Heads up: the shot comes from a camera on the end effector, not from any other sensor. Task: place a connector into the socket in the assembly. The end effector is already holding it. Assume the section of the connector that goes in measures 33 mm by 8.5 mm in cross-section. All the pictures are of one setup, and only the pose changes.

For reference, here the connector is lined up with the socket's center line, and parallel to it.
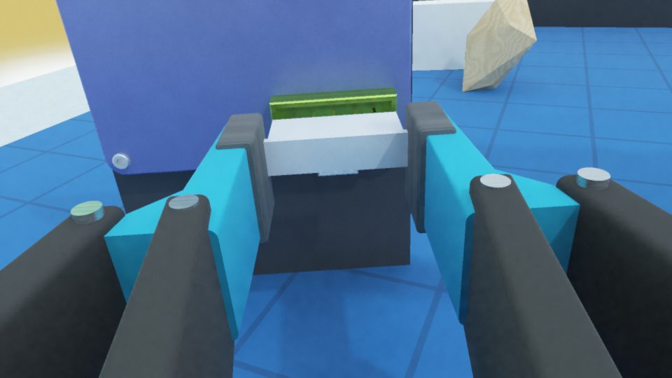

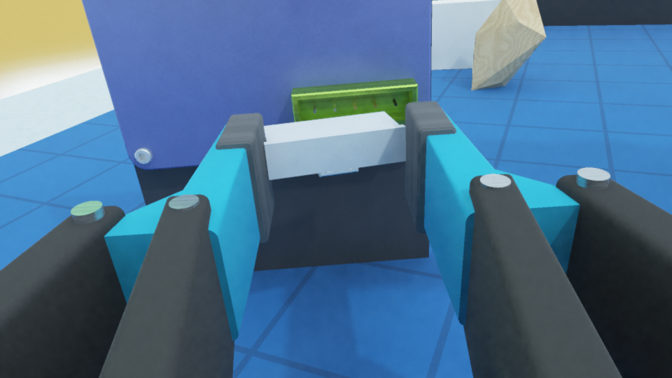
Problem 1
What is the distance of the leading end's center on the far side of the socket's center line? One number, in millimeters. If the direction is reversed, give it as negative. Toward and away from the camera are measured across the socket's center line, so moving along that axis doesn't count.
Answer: 2.0
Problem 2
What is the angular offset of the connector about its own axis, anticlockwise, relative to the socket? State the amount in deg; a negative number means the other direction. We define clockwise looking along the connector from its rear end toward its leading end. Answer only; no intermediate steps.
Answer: -1
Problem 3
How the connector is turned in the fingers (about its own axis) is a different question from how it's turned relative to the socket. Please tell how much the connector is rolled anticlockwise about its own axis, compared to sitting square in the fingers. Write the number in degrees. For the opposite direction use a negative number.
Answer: 0
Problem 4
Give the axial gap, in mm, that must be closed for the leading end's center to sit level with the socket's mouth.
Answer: 11.3 mm

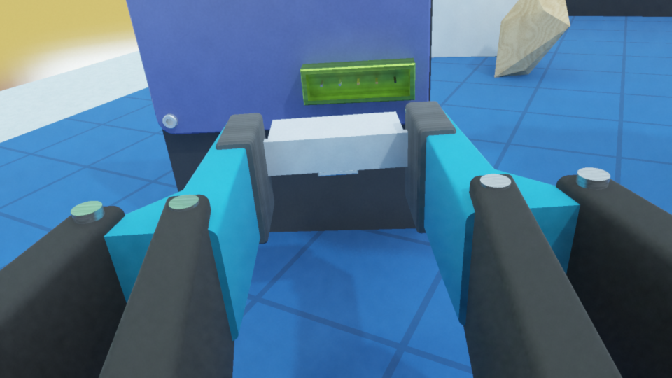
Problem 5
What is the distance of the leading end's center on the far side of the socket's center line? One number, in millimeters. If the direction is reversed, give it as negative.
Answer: 4.5
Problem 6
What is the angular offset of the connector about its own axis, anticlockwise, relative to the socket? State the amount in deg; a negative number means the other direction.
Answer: 0
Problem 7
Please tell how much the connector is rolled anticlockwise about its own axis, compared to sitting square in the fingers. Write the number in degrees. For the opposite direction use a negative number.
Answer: 0
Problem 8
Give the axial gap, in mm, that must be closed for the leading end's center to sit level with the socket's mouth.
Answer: 29.2 mm

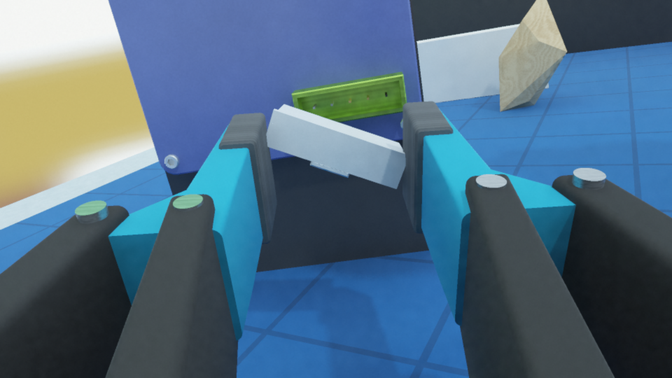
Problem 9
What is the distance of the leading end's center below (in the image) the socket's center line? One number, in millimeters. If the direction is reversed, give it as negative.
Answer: 4.9
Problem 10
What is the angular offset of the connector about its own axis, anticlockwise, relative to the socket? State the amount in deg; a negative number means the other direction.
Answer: -29
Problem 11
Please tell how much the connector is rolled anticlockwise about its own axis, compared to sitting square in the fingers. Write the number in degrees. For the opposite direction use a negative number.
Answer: -22
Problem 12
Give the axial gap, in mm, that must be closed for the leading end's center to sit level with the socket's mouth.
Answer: Can't tell exactly from nearly end-on: about 13 to 29 mm. A side view would help.

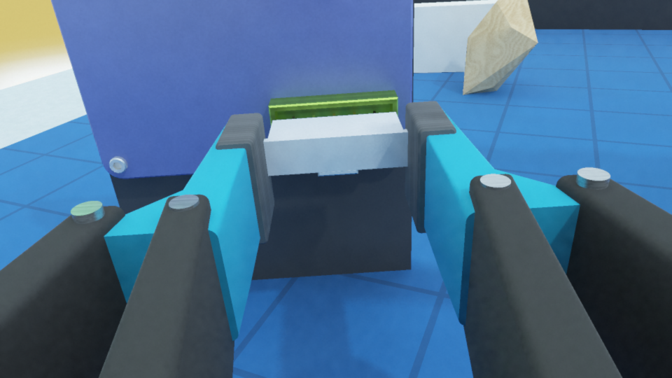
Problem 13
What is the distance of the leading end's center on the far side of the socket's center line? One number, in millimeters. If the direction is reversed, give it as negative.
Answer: 0.1
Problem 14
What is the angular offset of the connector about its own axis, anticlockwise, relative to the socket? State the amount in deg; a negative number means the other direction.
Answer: 0
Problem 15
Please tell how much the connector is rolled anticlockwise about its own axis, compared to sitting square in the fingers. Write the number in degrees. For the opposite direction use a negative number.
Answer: 0
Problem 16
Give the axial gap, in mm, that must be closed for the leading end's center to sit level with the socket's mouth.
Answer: 6.7 mm

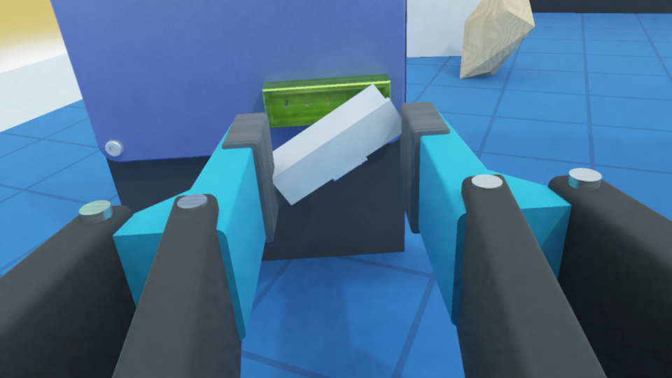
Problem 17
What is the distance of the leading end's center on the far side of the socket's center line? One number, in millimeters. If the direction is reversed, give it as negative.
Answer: 3.4
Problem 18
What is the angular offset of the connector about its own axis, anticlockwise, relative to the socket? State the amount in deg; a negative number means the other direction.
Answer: 29
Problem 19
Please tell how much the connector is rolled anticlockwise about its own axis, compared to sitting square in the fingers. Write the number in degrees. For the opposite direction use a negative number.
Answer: 29
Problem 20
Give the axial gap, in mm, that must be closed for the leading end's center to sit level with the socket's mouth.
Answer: 10.5 mm

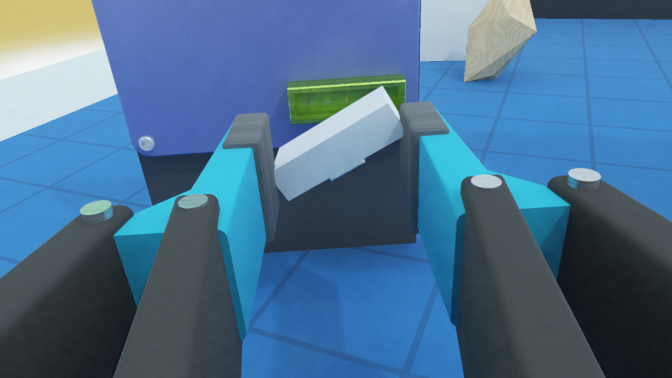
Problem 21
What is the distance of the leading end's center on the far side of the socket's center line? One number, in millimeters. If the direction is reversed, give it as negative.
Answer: 0.1
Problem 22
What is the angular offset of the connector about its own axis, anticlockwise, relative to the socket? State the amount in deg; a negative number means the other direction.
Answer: 29
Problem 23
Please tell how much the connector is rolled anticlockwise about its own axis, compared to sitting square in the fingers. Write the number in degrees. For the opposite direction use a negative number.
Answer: 29
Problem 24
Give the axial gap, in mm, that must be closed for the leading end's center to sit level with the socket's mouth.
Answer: 21.1 mm

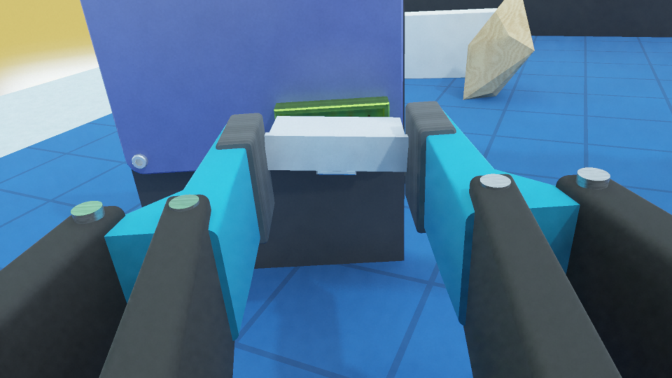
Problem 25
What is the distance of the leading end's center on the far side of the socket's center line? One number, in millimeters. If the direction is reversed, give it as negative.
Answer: -5.8
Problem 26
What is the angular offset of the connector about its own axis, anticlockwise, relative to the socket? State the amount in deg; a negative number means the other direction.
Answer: -4
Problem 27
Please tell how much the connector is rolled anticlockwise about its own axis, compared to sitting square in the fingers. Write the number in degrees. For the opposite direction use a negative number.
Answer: -4
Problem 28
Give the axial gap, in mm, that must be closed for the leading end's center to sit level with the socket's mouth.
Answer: 22.0 mm
